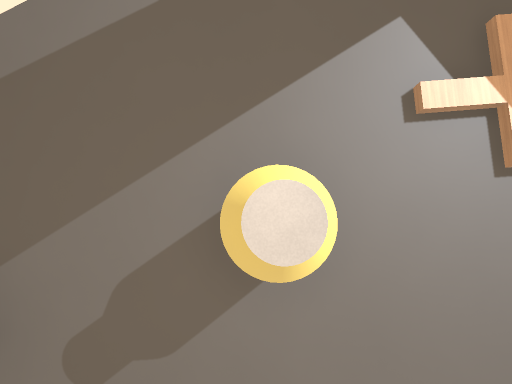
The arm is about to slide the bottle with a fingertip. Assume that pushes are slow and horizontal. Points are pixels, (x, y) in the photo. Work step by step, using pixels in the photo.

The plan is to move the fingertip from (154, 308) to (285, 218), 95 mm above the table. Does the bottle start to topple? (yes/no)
Center of mass: (275, 223)
The push is 95 mm up, and the edge of the base is 24 mm past the center of mass.
Tipping takes table friction over about 0.3, and most tables have more.
Answer: yes
